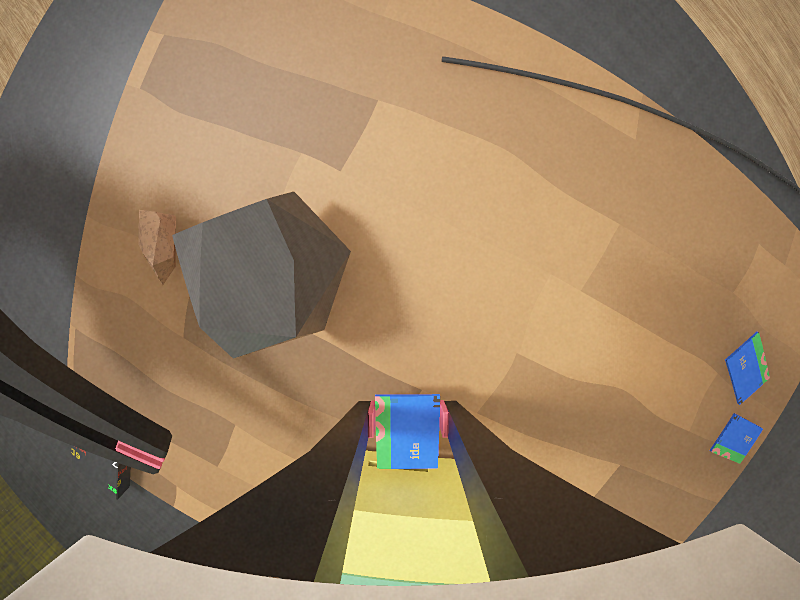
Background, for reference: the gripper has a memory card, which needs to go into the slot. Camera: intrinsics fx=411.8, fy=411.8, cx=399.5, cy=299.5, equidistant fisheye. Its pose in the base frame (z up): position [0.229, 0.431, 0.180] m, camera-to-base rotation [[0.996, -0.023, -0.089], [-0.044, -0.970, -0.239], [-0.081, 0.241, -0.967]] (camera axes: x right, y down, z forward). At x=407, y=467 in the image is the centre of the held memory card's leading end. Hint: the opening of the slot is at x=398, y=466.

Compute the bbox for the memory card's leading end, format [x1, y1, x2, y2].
[377, 465, 437, 468]
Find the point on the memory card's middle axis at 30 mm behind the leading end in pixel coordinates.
x=407, y=400
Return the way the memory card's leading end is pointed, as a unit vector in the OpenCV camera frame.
[0.00, 0.98, 0.18]
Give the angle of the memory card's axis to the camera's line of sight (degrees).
56°
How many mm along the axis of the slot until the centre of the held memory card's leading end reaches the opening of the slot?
5.9 mm
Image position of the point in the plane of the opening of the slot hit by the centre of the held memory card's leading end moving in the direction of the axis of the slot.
x=406, y=478
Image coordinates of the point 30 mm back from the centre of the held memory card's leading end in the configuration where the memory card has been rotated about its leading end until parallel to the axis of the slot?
x=413, y=403
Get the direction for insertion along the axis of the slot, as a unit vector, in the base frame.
[-0.11, -0.99, 0.00]
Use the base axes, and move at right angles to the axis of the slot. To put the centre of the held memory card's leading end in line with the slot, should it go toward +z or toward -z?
-z
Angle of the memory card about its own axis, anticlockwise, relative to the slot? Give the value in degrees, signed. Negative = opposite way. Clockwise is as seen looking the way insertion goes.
5
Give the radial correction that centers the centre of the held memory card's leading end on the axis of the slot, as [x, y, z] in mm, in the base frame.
[-3.8, 0.4, -7.9]
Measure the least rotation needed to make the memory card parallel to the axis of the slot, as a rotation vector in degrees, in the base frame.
[4, 0, -4]
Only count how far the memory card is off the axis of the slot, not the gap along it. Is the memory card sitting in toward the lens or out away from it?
in
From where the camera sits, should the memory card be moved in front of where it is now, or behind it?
behind
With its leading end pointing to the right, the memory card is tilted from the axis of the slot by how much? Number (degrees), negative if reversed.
4
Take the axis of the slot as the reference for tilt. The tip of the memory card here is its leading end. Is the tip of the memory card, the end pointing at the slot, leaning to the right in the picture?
Yes
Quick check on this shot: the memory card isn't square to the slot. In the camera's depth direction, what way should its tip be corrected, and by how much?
Away from the camera, 4°
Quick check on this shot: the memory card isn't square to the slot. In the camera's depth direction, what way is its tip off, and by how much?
Toward the camera, 4°
